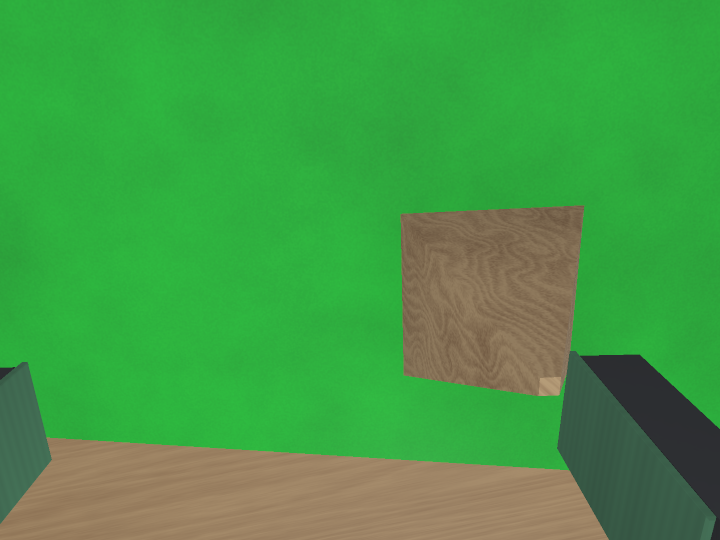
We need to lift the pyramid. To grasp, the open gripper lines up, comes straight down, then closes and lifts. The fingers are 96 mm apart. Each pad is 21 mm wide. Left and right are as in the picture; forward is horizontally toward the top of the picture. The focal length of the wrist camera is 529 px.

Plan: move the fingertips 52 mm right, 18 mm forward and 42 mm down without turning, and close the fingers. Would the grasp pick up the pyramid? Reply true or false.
false

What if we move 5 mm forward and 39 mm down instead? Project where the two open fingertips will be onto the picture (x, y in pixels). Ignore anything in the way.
(123, 303) and (506, 295)
